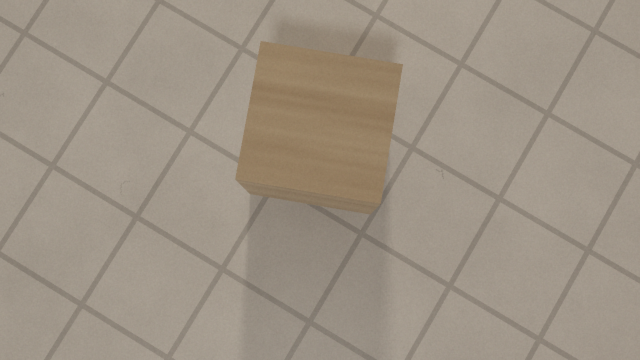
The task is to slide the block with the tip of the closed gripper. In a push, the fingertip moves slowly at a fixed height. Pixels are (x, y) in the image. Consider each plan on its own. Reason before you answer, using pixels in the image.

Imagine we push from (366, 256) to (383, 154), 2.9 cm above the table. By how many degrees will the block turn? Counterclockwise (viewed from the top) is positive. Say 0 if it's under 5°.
Center of mass: (320, 134)
Looking along the push, its line passes 2.5 cm right of the center of mass.
Pushing on the right turns it counterclockwise.
Answer: 31

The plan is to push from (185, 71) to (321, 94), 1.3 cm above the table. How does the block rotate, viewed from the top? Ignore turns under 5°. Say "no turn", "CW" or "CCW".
Center of mass: (320, 134)
Looking along the push, its line passes 1.9 cm left of the center of mass.
Pushing on the left turns it clockwise.
Answer: CW

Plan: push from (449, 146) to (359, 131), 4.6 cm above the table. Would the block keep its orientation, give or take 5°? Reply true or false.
Center of mass: (320, 134)
The line of the push goes through the center of mass.
That leaves almost no lever to turn it.
Answer: true
